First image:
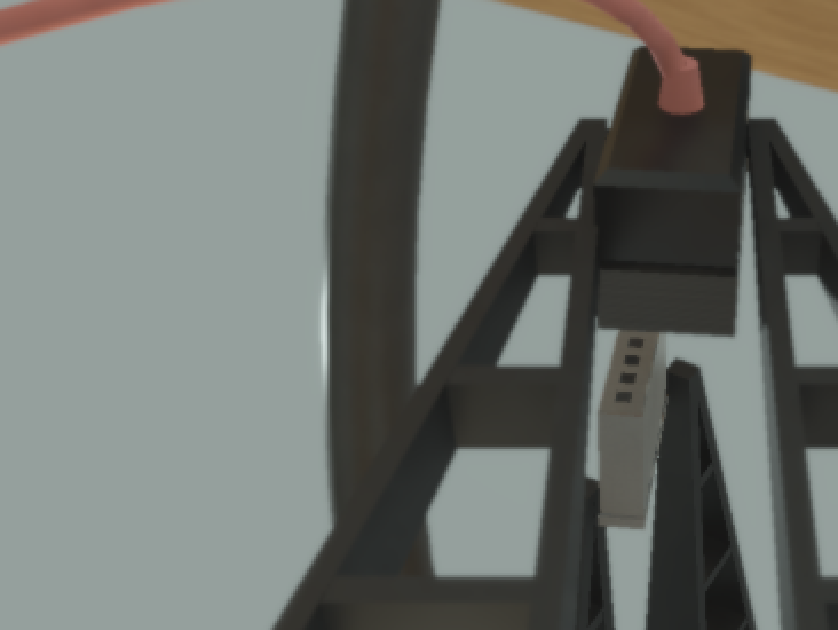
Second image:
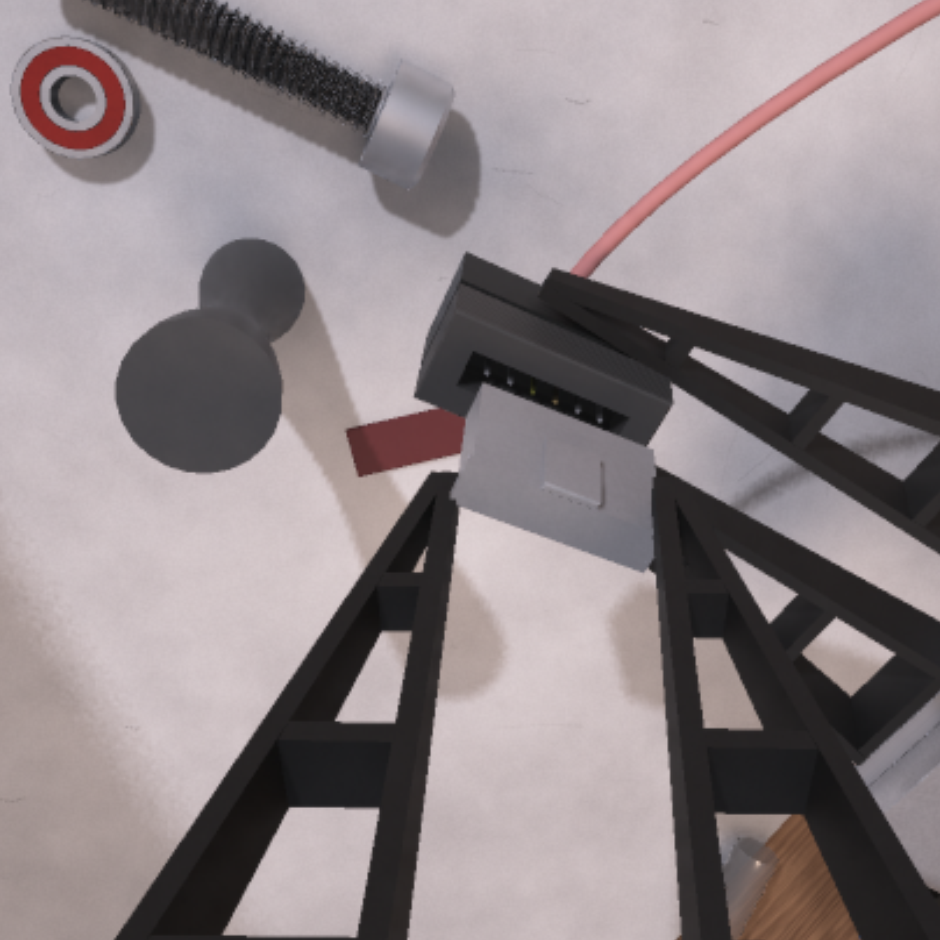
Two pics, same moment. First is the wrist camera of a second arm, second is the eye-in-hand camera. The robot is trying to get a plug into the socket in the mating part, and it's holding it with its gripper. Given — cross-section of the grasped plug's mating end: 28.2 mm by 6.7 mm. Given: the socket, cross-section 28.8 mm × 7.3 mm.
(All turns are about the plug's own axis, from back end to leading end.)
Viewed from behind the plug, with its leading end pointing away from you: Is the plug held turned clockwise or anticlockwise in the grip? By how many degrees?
23° clockwise

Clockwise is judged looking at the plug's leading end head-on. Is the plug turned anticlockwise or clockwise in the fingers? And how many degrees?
23° anticlockwise

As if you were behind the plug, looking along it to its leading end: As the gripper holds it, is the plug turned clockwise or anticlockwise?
clockwise
